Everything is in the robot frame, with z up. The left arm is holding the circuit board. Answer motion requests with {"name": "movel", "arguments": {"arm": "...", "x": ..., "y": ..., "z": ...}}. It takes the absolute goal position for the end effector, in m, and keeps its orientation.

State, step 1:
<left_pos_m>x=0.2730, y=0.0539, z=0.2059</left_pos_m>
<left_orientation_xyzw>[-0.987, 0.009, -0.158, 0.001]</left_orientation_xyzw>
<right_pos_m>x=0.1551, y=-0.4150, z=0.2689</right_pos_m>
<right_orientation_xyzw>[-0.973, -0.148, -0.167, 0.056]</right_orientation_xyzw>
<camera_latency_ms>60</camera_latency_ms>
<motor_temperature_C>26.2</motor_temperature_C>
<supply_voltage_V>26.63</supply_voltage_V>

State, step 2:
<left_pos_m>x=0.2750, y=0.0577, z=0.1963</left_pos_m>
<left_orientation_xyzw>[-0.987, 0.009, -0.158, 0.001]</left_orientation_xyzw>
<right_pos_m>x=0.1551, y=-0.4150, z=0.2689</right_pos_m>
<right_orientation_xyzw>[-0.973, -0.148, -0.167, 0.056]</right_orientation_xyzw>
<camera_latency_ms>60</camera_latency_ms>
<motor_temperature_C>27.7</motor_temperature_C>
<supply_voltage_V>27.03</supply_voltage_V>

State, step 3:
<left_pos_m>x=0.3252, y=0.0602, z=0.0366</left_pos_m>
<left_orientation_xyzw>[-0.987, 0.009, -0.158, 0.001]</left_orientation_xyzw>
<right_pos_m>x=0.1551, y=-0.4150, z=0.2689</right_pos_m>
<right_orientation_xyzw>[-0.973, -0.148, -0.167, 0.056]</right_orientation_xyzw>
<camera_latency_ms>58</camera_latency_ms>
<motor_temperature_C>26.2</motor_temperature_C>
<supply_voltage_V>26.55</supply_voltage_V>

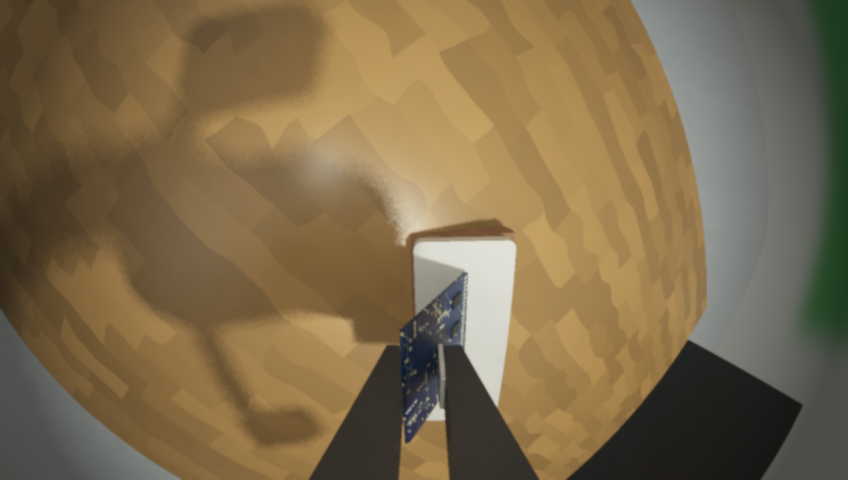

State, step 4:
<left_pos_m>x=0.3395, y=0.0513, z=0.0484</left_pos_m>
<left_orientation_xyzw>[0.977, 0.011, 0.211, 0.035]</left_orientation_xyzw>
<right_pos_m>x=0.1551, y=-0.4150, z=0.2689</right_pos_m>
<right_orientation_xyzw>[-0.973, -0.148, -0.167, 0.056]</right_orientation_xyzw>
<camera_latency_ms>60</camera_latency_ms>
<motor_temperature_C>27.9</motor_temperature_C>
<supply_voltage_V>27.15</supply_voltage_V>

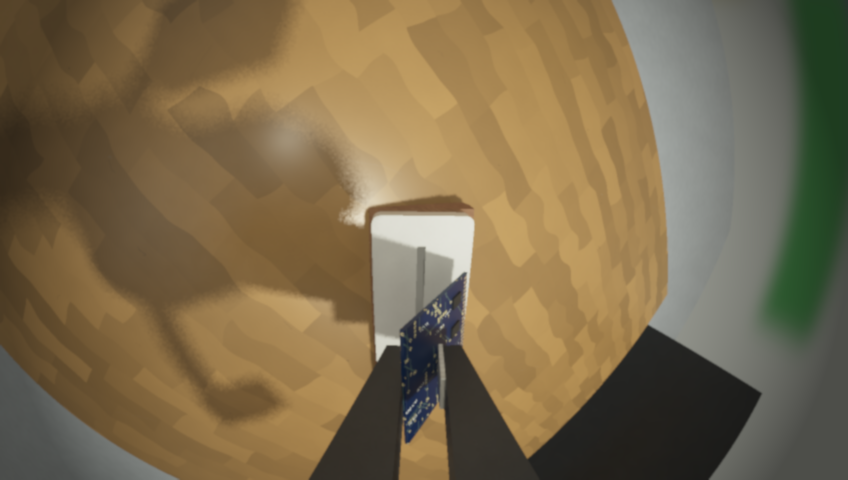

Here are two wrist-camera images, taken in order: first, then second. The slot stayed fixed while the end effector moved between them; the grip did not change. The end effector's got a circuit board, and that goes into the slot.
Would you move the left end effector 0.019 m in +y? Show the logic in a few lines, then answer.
Now at x=0.3395, y=0.0513, z=0.0484
Move by x=0.0000, y=0.0190, z=0.0000
x: 0.3395 + 0.0000 = 0.3395
y: 0.0513 + 0.0190 = 0.0703
z: 0.0484 + 0.0000 = 0.0484
=> {"name": "movel", "arguments": {"arm": "left", "x": 0.3395, "y": 0.0703, "z": 0.0484}}
